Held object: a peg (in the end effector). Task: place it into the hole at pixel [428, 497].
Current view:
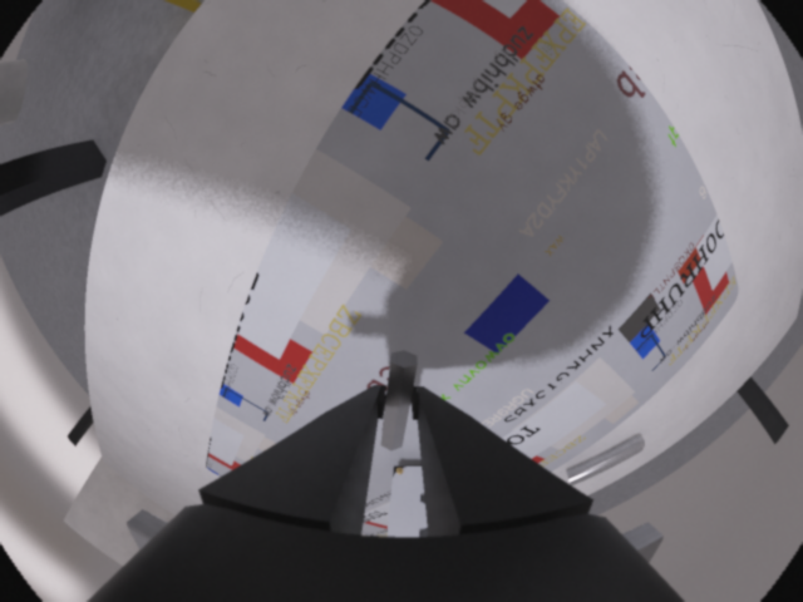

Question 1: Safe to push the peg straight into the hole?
No. Tilt the peg's tail end 4° to the left and 6° nearer to the camera, pivoting on its leading end. Twist it 3° clockwise, as seen from its tail end. Move the peg 26.8 mm to the right and 7.0 mm further from the camera. Then guide it straight in.

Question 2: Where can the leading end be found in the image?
(391, 441)

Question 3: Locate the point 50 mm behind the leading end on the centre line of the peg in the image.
(402, 367)

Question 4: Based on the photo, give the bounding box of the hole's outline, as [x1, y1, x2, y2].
[420, 489, 436, 505]

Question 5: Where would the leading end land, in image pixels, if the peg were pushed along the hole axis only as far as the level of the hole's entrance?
(391, 501)
